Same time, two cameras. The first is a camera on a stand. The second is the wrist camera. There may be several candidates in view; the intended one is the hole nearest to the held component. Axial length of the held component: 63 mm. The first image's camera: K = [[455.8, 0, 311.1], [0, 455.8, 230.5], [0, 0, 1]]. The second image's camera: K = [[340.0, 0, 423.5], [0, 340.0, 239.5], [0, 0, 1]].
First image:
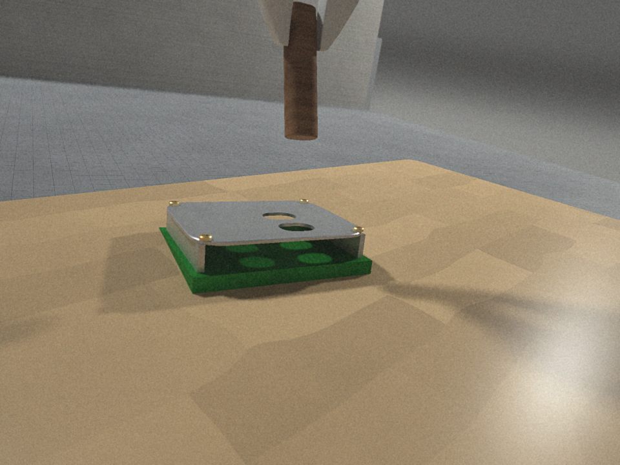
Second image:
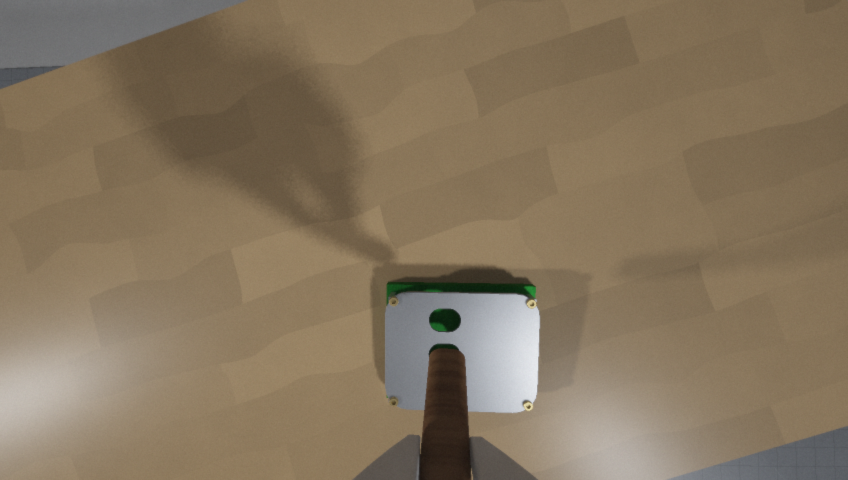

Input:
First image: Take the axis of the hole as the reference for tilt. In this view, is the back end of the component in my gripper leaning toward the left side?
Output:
Yes
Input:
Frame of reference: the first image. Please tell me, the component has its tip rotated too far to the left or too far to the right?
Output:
Too far to the right.
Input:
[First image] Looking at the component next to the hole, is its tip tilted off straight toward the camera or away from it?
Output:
Its tip is tilted off toward the camera.
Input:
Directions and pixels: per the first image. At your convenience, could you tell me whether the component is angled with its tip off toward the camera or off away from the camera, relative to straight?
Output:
Toward
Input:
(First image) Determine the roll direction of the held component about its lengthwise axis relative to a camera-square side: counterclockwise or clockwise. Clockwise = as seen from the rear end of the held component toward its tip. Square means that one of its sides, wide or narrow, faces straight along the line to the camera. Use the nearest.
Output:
Counterclockwise
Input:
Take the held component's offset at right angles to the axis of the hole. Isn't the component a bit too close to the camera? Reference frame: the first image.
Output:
No
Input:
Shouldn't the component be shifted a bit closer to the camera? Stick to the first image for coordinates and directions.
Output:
Yes
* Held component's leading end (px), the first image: (301, 137)
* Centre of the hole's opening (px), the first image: (296, 226)
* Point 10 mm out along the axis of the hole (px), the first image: (298, 207)
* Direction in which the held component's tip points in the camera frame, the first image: [0.01, 1.00, 0.00]
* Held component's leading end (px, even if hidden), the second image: (447, 358)
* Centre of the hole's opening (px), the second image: (444, 320)
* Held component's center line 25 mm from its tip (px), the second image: (446, 403)
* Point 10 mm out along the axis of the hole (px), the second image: (445, 326)
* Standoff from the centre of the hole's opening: 43.7 mm
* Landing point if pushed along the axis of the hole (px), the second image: (445, 326)
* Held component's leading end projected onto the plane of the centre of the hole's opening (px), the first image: (293, 224)
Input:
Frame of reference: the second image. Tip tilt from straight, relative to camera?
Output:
17° toward the camera.
